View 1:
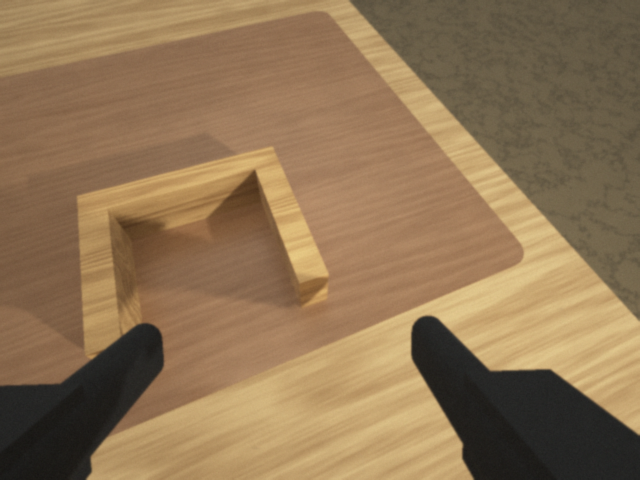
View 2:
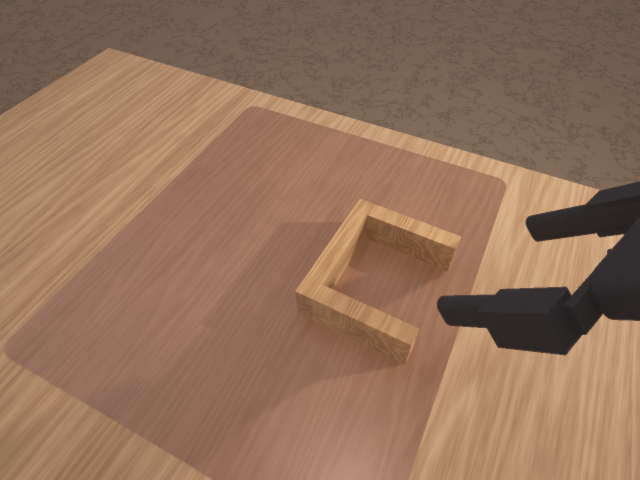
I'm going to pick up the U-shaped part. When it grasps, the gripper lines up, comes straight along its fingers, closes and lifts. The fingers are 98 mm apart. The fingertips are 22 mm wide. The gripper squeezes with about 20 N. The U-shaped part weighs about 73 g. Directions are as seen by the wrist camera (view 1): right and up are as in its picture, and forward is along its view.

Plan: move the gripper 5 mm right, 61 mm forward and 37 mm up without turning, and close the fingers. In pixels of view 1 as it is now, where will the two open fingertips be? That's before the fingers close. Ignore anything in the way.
(218, 251) and (393, 247)

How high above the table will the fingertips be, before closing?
12 mm

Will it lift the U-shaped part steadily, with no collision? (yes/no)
yes
